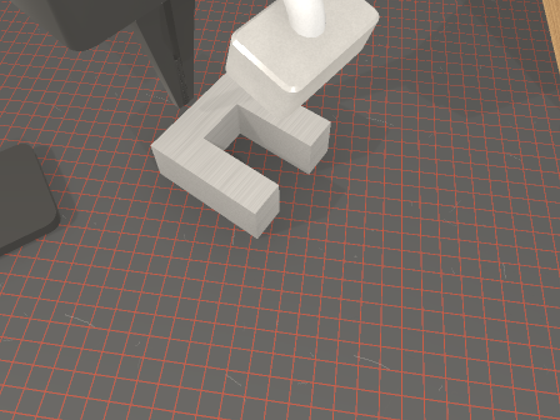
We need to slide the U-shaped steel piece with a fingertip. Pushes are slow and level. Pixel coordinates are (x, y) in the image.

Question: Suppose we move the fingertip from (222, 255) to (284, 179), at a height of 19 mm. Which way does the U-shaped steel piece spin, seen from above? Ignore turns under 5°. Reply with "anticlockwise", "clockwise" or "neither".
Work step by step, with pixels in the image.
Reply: In the image, it goes mostly up.
The center of mass is at (237, 144).
The push's line passes right of the center of mass.
Pushing up, right of the center of mass, turns it counterclockwise.
Answer: anticlockwise
